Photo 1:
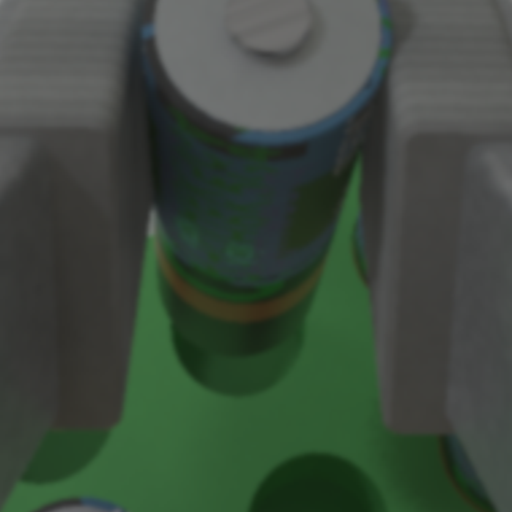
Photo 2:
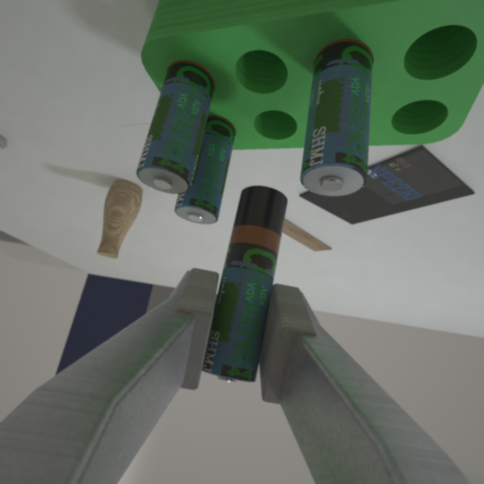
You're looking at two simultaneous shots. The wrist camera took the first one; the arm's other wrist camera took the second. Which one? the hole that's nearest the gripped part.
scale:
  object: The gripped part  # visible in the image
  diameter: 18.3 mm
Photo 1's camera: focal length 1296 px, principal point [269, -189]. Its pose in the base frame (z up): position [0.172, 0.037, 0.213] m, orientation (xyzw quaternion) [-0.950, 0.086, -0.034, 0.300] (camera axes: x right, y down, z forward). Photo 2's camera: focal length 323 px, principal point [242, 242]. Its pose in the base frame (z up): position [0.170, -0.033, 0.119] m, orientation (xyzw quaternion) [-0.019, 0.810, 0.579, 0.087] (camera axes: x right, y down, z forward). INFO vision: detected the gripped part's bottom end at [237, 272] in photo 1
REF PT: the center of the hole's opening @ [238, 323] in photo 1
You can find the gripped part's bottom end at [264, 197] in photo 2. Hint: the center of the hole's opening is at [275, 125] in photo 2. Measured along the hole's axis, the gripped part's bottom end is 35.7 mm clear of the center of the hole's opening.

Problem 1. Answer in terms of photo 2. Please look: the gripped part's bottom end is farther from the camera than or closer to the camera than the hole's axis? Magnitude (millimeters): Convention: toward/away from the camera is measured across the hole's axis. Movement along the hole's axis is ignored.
3.1 mm closer
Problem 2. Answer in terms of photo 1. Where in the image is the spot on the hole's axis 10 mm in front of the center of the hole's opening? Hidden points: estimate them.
[237, 304]
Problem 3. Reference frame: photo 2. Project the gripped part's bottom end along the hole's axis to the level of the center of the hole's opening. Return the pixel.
[276, 121]
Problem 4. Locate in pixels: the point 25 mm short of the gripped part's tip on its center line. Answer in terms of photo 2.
[251, 258]
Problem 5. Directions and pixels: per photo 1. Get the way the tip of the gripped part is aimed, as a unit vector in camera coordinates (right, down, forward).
[-0.05, 0.57, 0.82]
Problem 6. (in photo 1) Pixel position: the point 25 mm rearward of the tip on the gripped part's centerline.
[246, 201]
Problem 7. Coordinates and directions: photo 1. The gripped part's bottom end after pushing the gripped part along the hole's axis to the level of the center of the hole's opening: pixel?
[239, 347]
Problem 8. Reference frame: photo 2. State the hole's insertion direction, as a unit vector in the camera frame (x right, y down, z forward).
[0.16, -0.94, 0.31]
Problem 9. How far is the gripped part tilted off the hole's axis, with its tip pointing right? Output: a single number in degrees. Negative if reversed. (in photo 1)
-2.3
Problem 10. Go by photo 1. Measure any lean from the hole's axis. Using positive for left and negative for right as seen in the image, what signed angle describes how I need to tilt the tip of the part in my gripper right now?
-2.3°
